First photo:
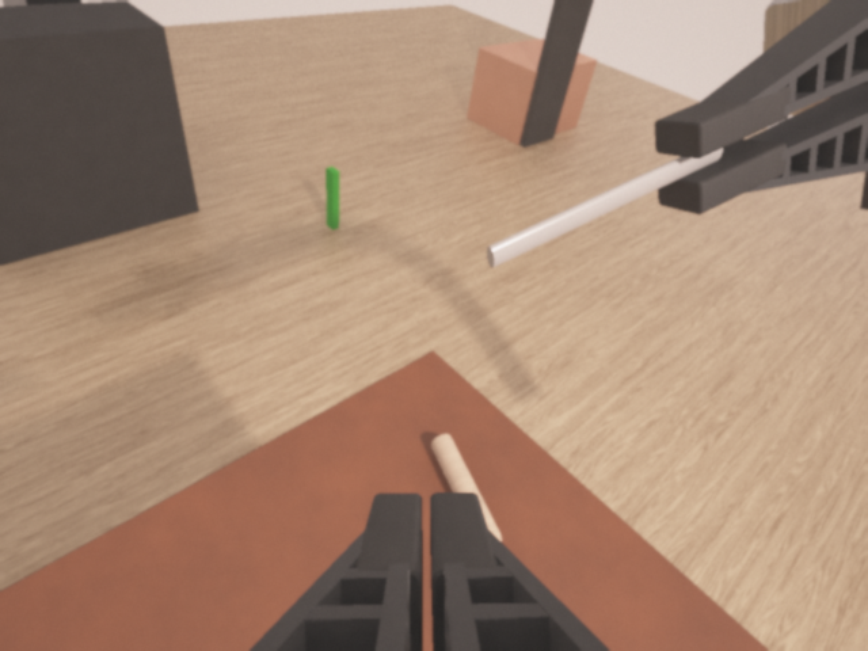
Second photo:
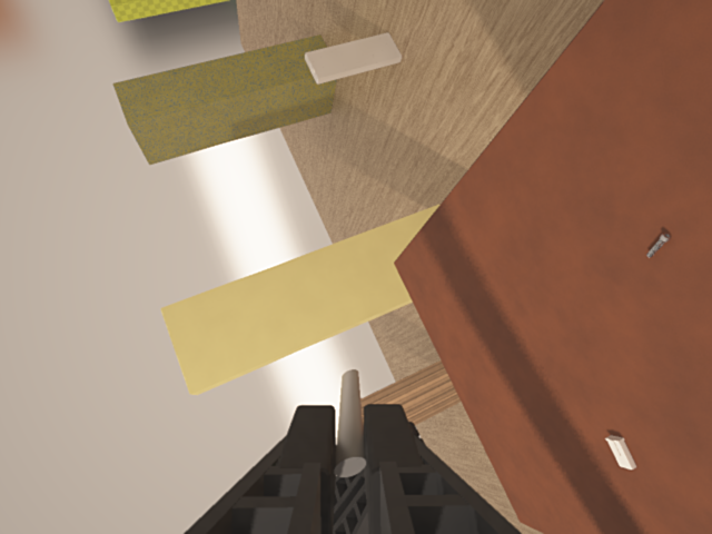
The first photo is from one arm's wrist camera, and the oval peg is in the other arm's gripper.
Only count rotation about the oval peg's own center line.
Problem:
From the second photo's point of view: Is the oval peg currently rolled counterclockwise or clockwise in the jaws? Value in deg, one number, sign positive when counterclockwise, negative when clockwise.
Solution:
21
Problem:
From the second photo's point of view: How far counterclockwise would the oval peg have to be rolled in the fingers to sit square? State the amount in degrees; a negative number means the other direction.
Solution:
-21
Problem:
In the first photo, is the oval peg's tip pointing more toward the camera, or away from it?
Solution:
toward
